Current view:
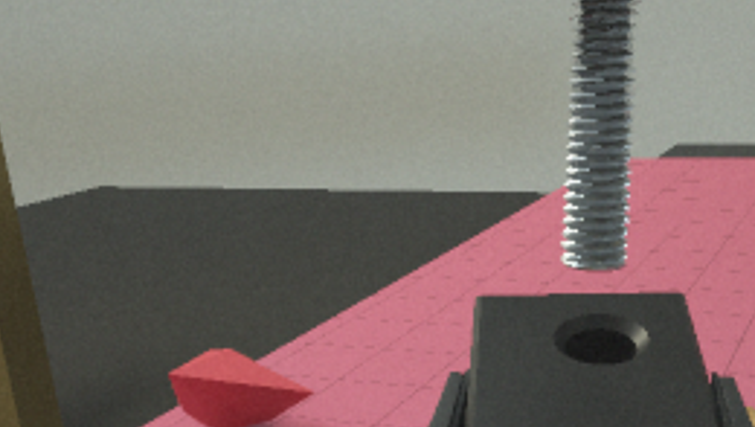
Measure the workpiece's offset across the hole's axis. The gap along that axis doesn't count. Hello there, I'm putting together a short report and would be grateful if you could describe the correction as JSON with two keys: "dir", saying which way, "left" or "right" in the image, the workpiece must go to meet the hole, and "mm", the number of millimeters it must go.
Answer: {"dir": "right", "mm": 1.4}

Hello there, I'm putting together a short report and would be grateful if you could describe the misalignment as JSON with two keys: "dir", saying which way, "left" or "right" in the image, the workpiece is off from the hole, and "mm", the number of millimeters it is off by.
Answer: {"dir": "left", "mm": 1.4}

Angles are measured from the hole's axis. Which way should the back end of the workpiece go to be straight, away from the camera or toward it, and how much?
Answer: Toward the camera, 14.8 degrees.
